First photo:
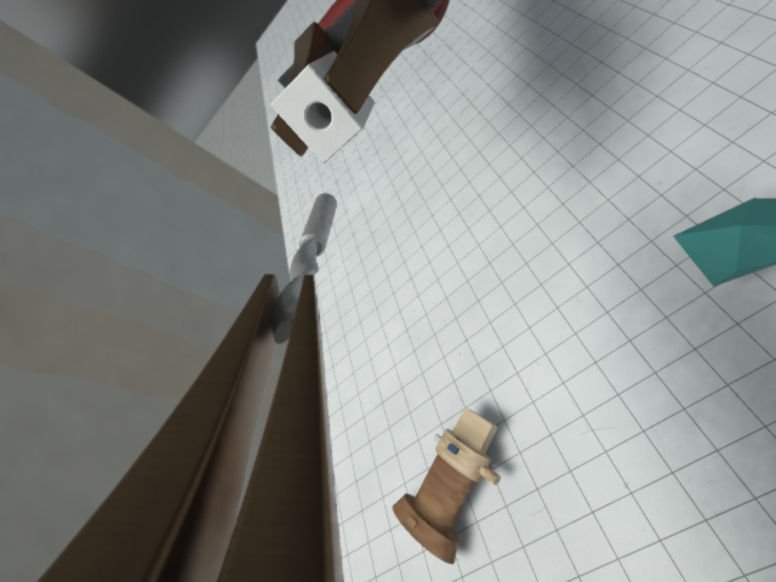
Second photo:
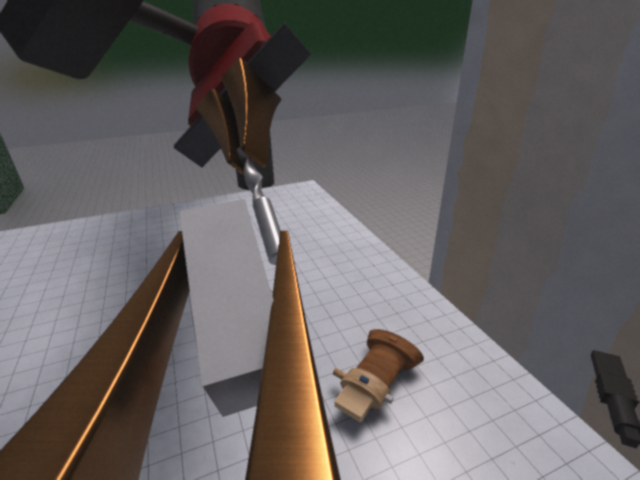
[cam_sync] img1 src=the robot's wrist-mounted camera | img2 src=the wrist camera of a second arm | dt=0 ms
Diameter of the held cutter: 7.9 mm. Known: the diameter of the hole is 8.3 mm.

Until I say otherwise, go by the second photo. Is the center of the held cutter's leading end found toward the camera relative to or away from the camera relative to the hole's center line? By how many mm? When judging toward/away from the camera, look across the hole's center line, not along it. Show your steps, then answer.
The second photo: leading end at (279, 259), hole at (218, 232)
The first photo: leading end at (326, 202), hole at (318, 116)
Let g be the gap along the axis, d the offset away from the second photo's camera, and s the offset to the right in the second photo
s ≈ 17.3 mm
In the second photo it looks -13.9 mm out along the axis: 0.75 g - 0.65 d + 0.06 s = -13.9
In the first photo it looks 21.2 mm across the axis (right is positive): 0.99 d - 0.11 s = 21.2
Solving: g = 0.3 mm, d = 23.3 mm
Final answer: away, 23.3 mm
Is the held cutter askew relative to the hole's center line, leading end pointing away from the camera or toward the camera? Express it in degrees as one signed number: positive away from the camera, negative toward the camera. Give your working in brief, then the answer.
Leading end at (279, 259)
50 mm back along its center line: (253, 176)
If it were straight, that would be at (251, 172)
The difference has a component of 5.0 px away from the camera
At about 1.7 px/mm, that's 5.0 / 1.7 = 2.9 mm
Its tail end leans asin(2.9 / 50) = 3° that way, so its leading end points toward the camera
Final answer: -3
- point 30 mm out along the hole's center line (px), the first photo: (297, 139)
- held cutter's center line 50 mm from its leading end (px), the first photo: (300, 280)
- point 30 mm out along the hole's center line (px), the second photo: (205, 170)
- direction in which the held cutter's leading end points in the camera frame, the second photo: [0.31, 0.72, -0.63]
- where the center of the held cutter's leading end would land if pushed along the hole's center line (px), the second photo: (279, 260)
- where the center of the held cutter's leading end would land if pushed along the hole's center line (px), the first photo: (326, 202)
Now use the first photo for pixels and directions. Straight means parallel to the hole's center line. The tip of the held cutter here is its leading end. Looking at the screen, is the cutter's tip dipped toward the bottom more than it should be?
No
